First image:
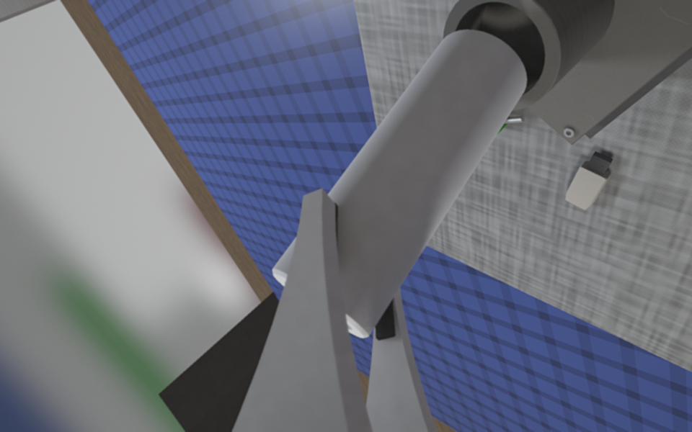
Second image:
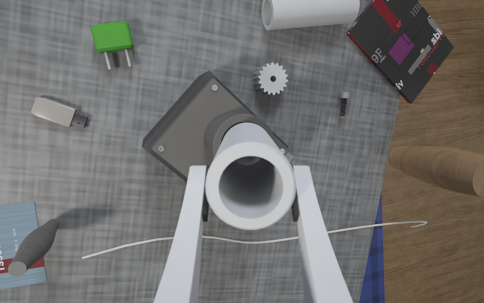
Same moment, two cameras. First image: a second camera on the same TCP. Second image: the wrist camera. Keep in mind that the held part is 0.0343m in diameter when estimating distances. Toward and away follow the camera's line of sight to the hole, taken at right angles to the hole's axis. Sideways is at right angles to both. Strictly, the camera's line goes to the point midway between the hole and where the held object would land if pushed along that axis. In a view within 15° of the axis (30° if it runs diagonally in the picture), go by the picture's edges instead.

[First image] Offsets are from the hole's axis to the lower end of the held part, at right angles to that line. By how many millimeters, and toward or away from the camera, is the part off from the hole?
1.6 mm away from the camera.

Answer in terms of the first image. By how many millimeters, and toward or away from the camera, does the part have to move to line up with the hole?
1.6 mm toward the camera.

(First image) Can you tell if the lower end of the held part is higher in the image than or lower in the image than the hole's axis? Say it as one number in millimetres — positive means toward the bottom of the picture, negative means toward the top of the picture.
1.0

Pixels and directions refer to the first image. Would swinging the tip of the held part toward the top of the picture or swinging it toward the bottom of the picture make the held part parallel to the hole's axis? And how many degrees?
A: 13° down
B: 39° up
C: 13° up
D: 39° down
A

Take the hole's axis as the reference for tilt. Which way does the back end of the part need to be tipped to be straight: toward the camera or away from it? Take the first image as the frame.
The back end needs to be tipped toward the camera.

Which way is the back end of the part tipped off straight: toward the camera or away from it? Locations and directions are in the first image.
The back end is tipped away from the camera.
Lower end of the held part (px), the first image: [479, 70]
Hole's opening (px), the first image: [496, 53]
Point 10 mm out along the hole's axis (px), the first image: [481, 65]
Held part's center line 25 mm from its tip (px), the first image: [445, 120]
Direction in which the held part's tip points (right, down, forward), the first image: [0.56, -0.78, 0.29]
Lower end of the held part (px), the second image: [246, 147]
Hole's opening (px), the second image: [245, 146]
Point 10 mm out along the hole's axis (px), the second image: [249, 148]
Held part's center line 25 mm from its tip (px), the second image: [247, 153]
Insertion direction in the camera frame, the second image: [-0.27, -0.15, 0.95]
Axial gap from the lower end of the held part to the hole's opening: 10.3 mm
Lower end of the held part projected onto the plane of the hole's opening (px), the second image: [242, 145]
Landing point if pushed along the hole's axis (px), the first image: [494, 58]
